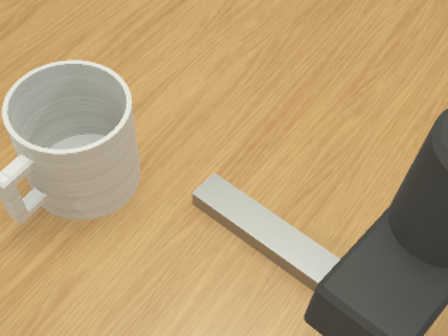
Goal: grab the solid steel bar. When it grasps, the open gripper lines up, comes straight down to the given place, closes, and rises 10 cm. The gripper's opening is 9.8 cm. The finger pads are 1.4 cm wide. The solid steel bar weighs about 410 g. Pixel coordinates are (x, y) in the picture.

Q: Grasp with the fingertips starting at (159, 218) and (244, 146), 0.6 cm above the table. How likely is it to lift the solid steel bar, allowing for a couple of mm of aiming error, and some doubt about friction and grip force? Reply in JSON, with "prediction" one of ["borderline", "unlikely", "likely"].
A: {"prediction": "borderline"}
